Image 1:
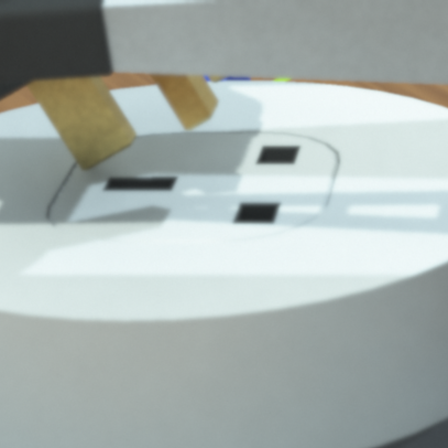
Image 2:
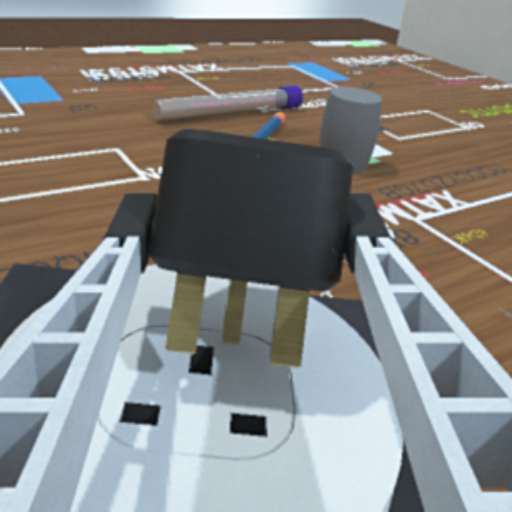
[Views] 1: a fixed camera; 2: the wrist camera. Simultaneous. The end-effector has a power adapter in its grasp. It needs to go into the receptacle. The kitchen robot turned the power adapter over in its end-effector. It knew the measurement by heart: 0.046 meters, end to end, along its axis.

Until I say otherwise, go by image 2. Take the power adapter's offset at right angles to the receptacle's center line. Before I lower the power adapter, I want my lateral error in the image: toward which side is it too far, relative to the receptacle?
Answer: The right.
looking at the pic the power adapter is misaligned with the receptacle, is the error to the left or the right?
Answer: to the right
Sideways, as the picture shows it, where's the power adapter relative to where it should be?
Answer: Too far right
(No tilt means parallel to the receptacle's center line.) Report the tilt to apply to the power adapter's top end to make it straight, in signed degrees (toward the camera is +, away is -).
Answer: +29°
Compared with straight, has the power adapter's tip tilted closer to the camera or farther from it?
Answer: Closer to the camera.
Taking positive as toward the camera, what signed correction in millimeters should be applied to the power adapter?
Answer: +6.1 mm
